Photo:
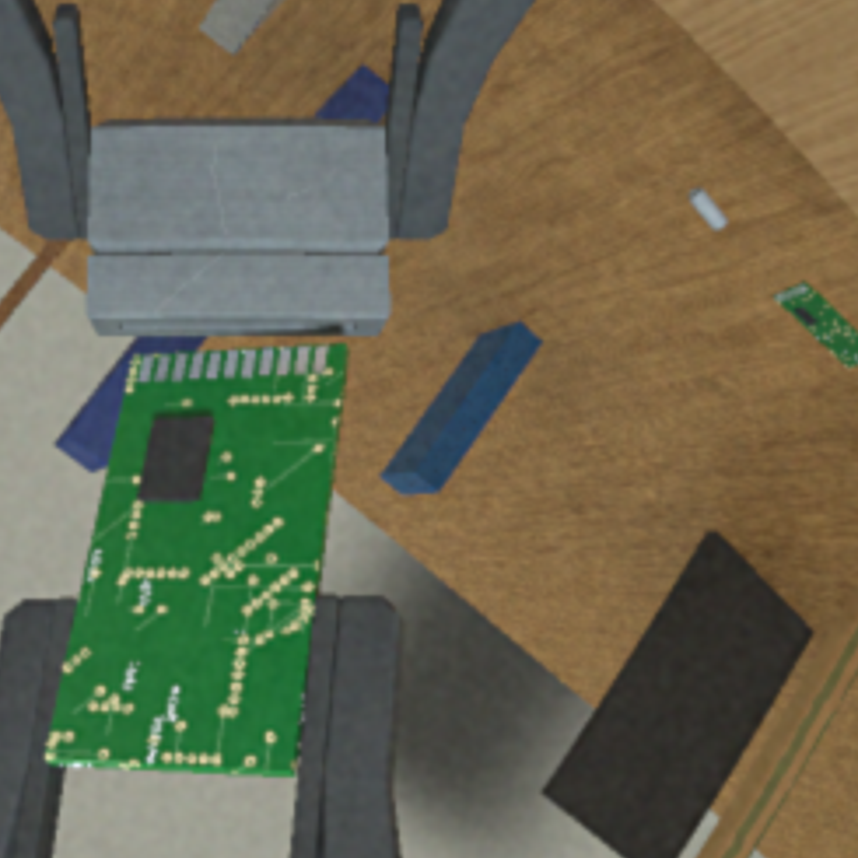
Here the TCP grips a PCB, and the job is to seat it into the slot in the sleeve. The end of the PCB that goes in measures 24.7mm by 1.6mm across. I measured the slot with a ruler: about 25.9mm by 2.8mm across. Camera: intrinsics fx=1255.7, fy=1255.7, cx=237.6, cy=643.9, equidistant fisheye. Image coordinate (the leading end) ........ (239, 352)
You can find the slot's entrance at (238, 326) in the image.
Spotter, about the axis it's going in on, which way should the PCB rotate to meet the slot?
Clockwise

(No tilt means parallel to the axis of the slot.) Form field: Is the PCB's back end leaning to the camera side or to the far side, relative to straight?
The back end leans 25° to the camera side.

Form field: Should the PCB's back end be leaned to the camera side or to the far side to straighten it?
The back end should be leaned 25° to the far side.

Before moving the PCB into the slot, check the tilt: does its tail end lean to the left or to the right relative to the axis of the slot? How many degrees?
left, 8°

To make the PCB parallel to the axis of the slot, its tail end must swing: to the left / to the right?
right
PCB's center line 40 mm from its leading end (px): (180, 685)
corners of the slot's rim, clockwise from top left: (120, 324), (356, 324), (353, 330), (122, 330)
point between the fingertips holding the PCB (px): (197, 601)
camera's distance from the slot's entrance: 14.0 cm
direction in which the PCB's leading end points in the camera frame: [0.14, -0.91, 0.40]
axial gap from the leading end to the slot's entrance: 3 mm
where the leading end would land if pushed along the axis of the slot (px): (239, 327)
